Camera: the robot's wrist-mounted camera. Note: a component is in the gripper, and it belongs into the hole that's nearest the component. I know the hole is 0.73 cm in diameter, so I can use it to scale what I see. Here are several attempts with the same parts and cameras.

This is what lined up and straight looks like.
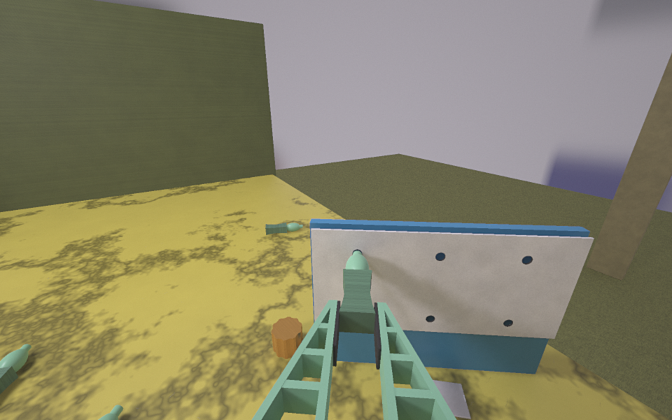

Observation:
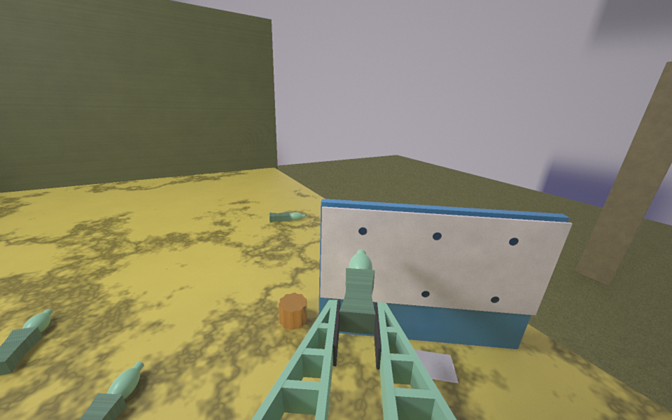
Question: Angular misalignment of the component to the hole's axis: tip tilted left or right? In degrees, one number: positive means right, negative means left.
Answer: +3
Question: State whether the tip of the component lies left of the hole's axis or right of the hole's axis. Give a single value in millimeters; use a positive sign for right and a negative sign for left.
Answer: -1.4
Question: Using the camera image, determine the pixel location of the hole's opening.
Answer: [362, 231]
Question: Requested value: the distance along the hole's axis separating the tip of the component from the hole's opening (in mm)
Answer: 28.1 mm

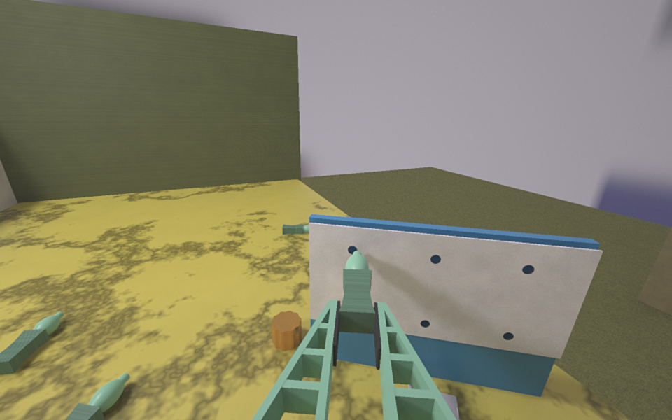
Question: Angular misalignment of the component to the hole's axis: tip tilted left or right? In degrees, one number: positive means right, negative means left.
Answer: -7
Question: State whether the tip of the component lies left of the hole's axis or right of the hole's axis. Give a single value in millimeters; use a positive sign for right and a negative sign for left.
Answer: +4.2
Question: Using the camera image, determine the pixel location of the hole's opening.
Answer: [352, 250]
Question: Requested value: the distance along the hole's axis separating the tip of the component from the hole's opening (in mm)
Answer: 5.1 mm

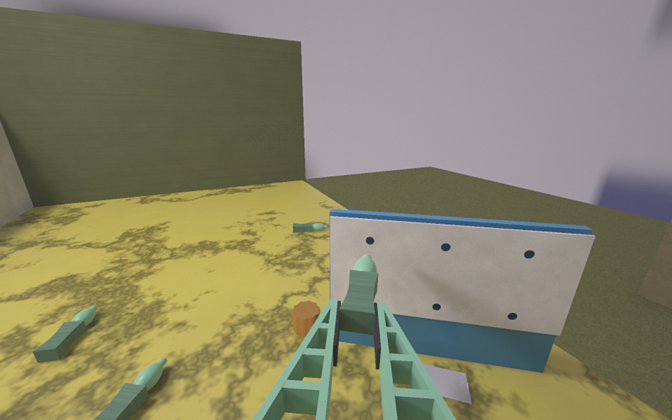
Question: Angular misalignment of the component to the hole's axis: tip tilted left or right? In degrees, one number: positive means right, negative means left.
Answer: 0
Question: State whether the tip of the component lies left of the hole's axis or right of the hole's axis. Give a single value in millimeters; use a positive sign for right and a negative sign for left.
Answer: 0.0
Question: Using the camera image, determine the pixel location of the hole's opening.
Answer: [370, 240]
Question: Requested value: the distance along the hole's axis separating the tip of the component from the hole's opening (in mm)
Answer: 29.2 mm

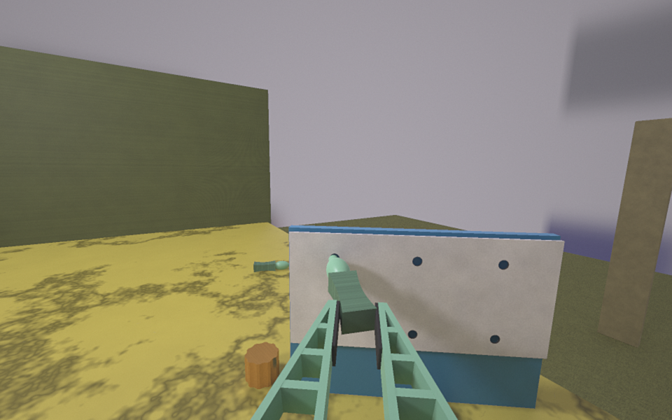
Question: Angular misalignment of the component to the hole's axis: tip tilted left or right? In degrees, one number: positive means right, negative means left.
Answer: -18
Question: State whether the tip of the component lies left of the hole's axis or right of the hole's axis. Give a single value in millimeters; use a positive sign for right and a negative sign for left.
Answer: -1.2
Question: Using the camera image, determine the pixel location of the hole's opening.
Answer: [334, 258]
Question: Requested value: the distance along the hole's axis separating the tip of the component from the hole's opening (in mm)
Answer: 1.2 mm

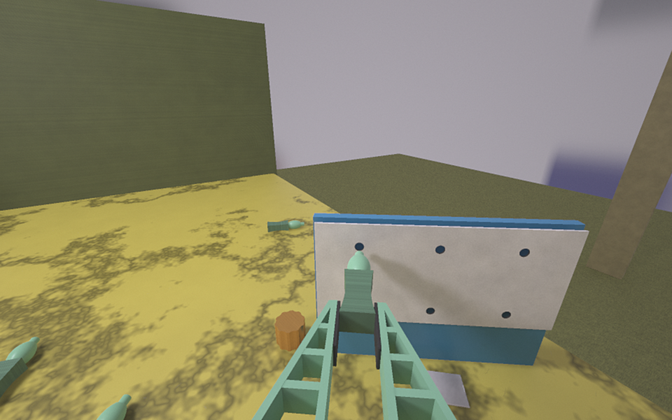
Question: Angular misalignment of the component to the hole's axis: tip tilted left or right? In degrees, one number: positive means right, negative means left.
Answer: +1
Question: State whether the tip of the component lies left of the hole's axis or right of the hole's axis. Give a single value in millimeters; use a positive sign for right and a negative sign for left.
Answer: 0.0
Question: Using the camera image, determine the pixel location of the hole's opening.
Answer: [359, 246]
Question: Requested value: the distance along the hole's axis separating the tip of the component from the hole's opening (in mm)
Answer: 8.3 mm

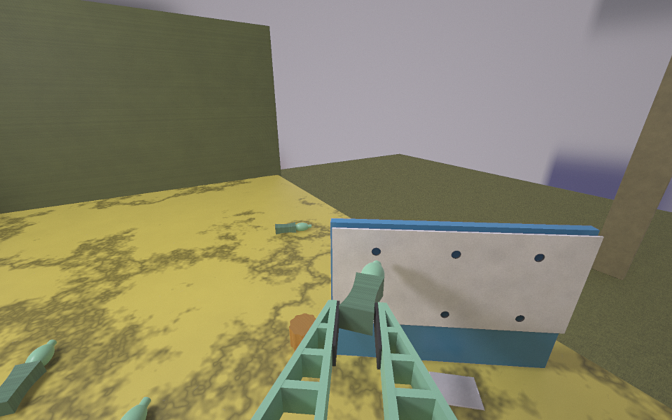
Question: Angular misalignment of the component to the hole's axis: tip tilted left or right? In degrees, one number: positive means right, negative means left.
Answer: +12
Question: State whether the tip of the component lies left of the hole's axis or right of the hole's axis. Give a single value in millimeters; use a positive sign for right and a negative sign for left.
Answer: -0.5
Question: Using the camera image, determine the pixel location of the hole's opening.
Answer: [376, 251]
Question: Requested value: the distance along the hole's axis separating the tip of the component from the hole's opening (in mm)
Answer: 12.5 mm

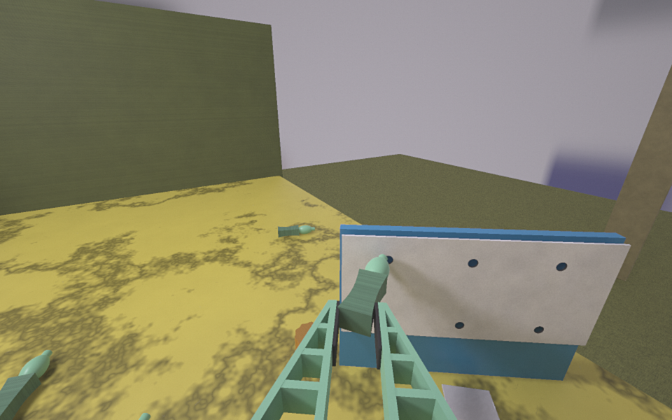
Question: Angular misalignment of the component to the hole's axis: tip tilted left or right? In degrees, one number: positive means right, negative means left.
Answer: +17
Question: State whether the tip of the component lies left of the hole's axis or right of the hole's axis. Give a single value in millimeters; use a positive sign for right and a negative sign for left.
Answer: -3.5
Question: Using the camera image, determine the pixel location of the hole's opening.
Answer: [388, 259]
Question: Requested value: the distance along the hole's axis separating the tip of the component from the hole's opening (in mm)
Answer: 1.9 mm
